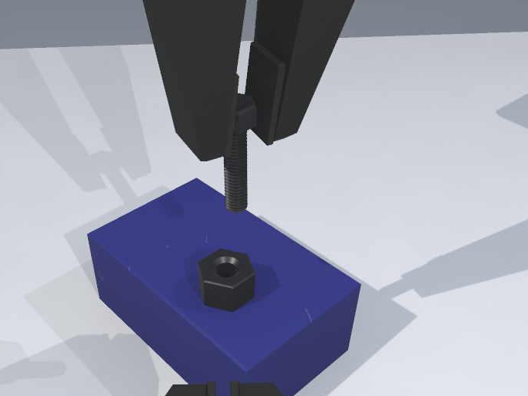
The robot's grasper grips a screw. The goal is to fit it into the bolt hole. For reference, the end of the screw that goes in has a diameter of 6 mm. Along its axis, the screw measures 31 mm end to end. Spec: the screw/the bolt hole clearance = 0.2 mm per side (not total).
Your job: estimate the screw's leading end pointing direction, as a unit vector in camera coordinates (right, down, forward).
[0.04, 0.75, 0.66]
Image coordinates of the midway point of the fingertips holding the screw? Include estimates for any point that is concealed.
(236, 138)
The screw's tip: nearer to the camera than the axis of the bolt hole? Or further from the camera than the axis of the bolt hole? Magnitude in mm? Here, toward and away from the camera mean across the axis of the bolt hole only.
Nearer, 3 mm
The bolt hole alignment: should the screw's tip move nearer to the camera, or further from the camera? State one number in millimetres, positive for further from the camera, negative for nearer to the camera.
3
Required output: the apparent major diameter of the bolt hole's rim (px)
22 px
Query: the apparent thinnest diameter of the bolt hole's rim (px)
15 px
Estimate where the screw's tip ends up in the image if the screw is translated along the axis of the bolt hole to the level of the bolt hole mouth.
(235, 272)
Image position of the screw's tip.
(236, 206)
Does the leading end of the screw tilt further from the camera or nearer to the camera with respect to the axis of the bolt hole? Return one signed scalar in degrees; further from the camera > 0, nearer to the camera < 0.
1
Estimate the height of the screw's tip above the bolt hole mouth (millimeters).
24 mm
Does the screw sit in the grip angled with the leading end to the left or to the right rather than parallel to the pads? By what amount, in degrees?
Right, 4°
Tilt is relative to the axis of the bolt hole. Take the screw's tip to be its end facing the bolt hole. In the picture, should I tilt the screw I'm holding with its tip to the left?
Yes
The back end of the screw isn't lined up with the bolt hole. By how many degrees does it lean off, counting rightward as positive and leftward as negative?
-2°
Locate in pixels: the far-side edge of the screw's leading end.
(236, 199)
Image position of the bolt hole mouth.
(226, 266)
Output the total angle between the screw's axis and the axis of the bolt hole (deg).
2°
